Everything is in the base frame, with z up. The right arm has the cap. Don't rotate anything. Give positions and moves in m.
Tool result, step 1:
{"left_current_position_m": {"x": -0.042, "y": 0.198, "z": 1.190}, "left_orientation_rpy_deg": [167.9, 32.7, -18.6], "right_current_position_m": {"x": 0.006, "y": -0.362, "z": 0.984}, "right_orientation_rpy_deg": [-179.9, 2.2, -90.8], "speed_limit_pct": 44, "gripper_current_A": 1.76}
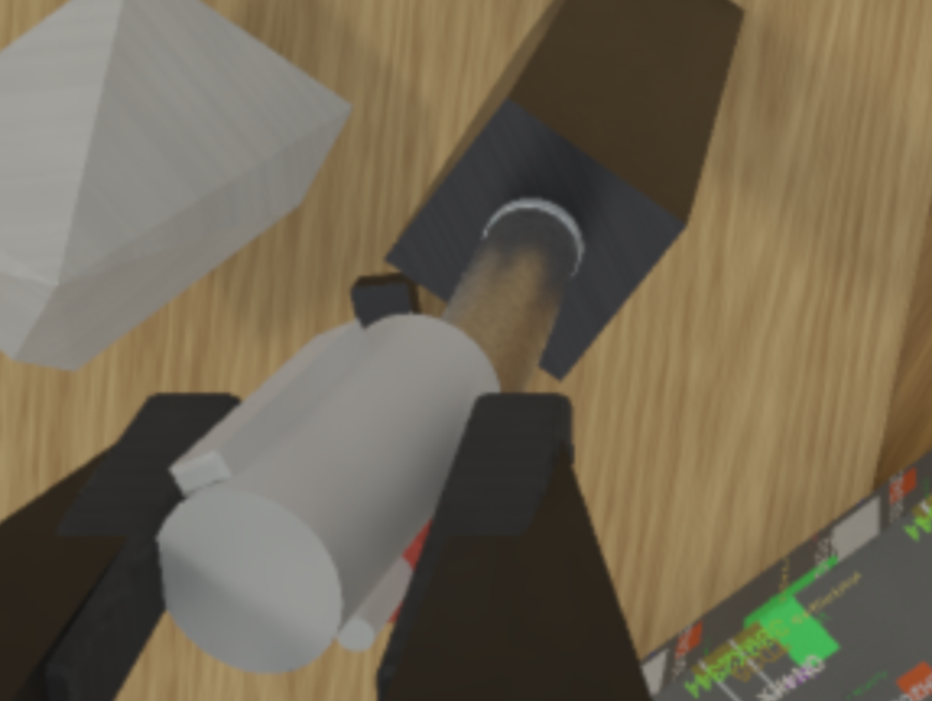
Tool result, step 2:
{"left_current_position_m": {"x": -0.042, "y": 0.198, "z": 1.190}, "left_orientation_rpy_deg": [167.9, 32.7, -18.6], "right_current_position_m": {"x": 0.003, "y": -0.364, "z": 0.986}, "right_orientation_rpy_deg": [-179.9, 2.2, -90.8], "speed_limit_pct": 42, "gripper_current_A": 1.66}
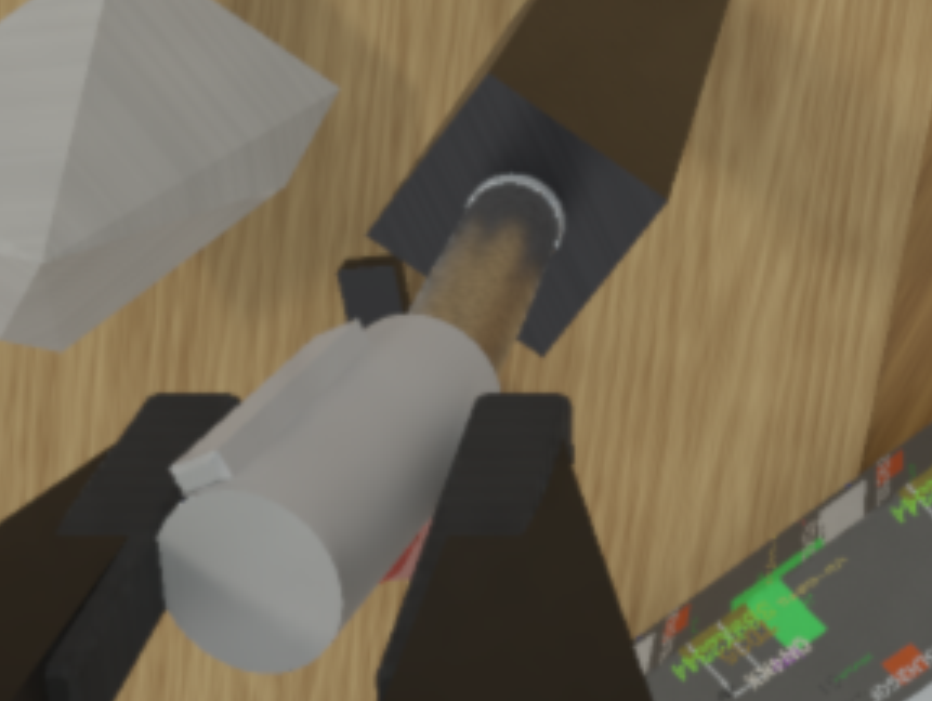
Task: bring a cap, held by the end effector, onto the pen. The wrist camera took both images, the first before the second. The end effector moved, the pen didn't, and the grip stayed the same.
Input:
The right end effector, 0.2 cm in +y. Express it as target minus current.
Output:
{"x": 0.000, "y": 0.002, "z": 0.000}
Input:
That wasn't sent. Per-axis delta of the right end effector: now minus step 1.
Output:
{"x": -0.003, "y": -0.002, "z": 0.002}
